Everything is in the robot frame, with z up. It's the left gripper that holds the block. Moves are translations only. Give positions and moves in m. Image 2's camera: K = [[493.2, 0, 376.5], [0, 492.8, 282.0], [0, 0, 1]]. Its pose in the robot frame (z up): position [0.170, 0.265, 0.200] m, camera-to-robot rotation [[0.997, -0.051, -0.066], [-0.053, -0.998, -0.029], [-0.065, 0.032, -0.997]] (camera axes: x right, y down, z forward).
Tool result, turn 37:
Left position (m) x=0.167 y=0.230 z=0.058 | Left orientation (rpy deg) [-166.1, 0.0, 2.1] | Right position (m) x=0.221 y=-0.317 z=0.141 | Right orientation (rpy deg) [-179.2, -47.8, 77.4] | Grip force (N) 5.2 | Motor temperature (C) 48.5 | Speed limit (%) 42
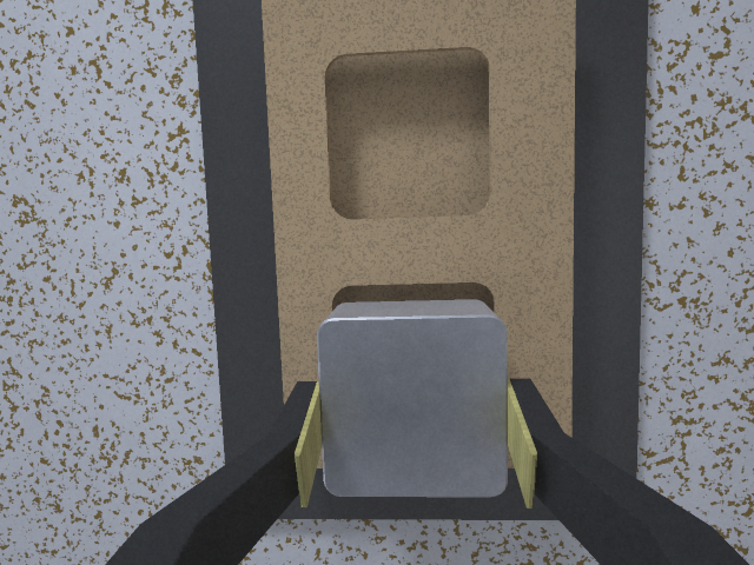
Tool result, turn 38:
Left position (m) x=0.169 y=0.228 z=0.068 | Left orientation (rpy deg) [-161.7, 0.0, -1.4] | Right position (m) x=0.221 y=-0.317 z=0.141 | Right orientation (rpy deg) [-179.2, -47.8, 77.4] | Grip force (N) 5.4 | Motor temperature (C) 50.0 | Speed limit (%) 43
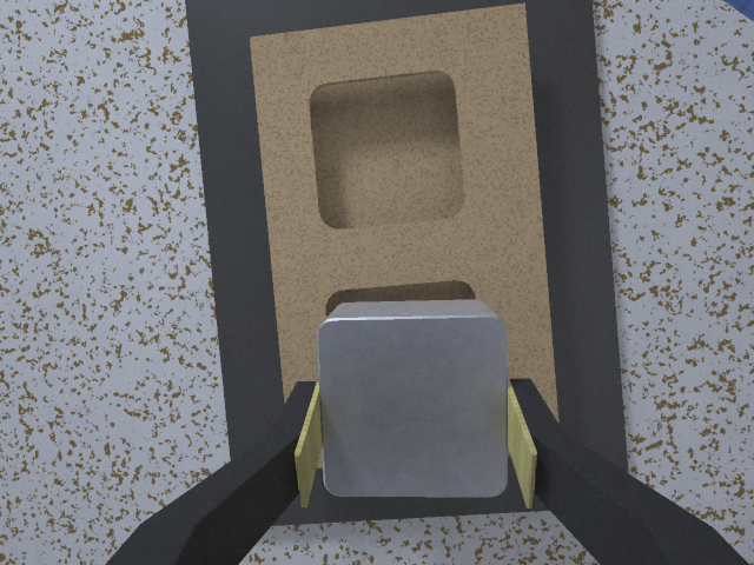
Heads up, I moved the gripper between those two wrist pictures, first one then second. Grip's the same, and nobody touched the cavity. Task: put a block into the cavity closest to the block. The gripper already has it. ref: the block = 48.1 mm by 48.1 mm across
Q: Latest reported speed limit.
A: 43%

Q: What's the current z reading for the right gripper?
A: 0.141

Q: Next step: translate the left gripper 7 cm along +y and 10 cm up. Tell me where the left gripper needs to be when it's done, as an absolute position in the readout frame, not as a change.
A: x=0.169 y=0.298 z=0.168
